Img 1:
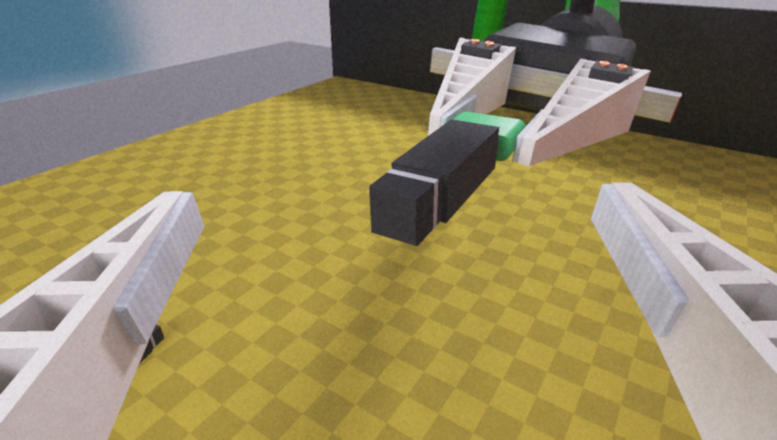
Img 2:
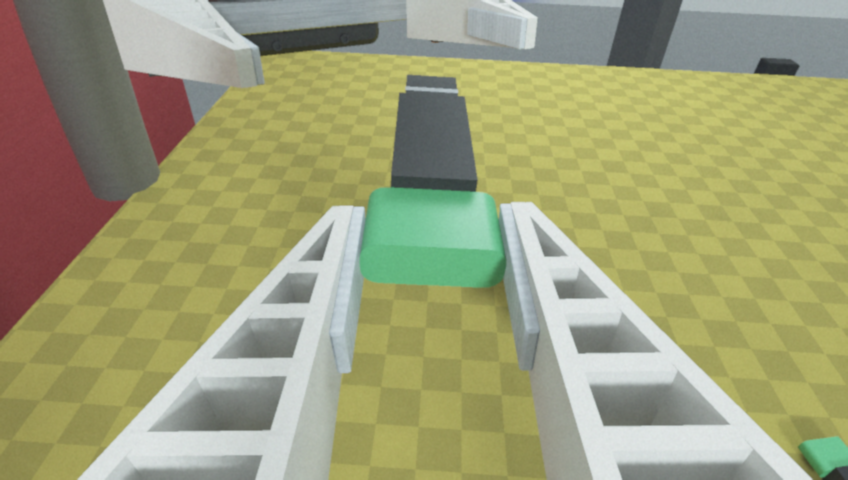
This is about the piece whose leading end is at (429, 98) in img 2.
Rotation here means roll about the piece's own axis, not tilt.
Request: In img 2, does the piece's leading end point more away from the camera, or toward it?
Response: away
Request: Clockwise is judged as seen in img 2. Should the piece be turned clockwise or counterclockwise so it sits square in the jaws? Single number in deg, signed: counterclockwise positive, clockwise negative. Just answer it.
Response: 5
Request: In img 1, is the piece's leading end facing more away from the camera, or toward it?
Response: toward
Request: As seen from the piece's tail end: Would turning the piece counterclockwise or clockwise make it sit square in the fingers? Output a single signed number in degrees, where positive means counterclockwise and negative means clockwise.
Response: 5
